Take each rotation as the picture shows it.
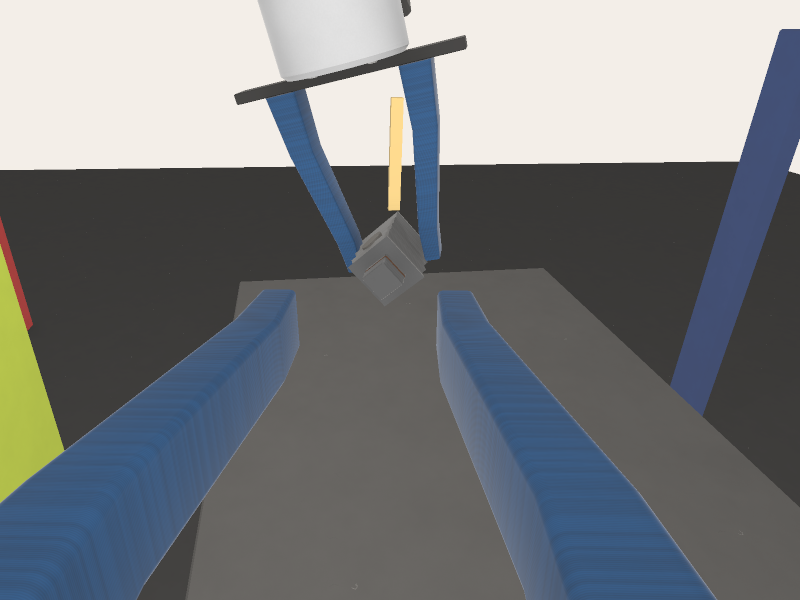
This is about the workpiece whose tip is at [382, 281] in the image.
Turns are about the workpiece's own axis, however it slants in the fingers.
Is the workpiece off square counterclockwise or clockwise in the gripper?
counterclockwise
